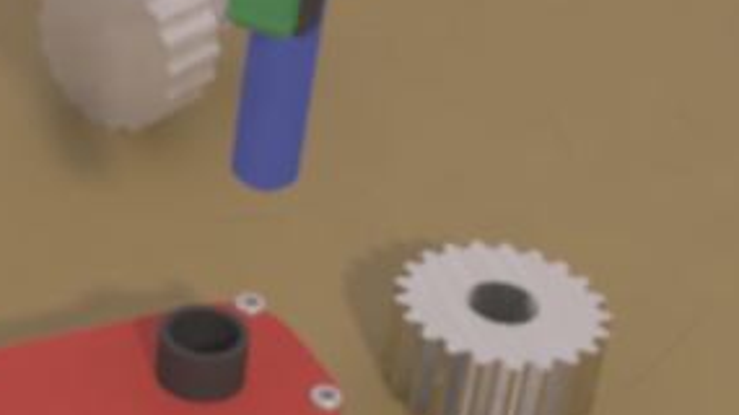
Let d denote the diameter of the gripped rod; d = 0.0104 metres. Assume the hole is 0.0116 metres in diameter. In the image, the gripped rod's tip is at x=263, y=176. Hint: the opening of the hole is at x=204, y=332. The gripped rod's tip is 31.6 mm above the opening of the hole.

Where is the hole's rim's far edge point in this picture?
x=207, y=310
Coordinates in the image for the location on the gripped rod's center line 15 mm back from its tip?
x=276, y=92
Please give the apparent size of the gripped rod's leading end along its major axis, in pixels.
51 px
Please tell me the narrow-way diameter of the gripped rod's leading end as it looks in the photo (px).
28 px
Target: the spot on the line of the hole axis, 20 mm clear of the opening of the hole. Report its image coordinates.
x=216, y=228
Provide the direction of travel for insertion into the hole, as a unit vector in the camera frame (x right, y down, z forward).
[-0.06, 0.85, 0.52]
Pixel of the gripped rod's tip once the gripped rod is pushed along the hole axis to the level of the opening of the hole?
x=243, y=344
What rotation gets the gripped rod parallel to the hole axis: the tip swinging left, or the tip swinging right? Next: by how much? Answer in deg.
Right, 1 deg
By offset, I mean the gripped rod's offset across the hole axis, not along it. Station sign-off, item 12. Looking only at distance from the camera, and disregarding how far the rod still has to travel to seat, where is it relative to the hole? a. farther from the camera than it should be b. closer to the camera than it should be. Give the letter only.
b
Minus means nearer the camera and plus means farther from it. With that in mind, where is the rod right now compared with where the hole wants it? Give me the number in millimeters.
-1.9 mm
